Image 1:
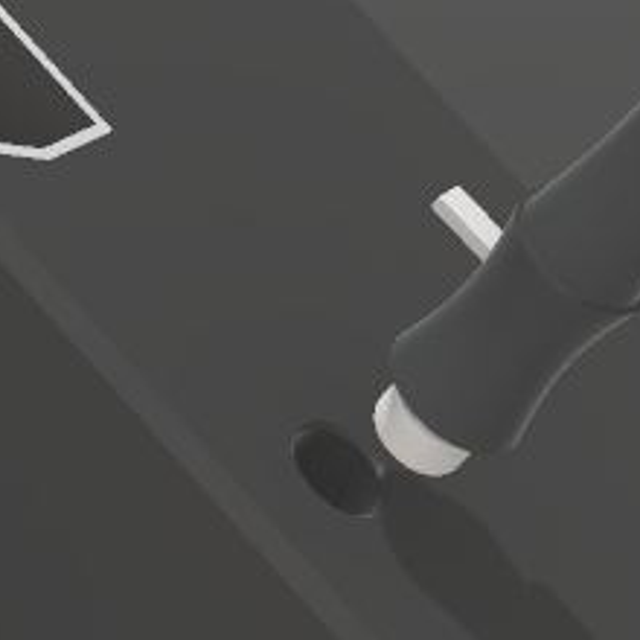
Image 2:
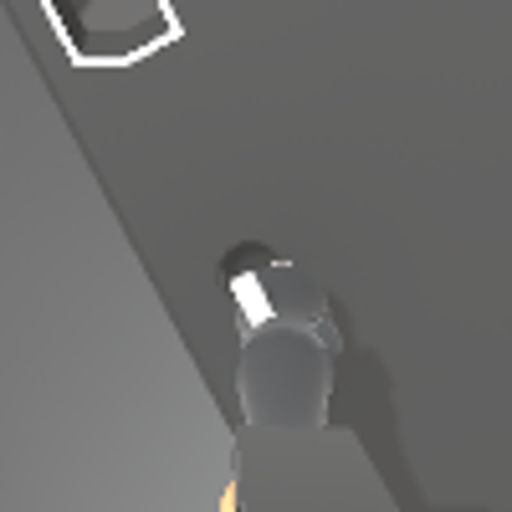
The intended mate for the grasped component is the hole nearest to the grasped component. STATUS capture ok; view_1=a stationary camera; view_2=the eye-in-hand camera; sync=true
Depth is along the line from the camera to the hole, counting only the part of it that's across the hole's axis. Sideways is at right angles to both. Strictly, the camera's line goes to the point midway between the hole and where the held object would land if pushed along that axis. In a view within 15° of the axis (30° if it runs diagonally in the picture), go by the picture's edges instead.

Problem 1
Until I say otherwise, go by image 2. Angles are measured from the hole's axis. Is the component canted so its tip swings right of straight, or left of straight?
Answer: Right
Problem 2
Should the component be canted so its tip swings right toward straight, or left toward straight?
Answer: Left
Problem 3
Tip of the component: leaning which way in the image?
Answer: Right
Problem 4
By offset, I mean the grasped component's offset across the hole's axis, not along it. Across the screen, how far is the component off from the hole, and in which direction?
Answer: 3 mm to the right
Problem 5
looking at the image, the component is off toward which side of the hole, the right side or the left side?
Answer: the right side
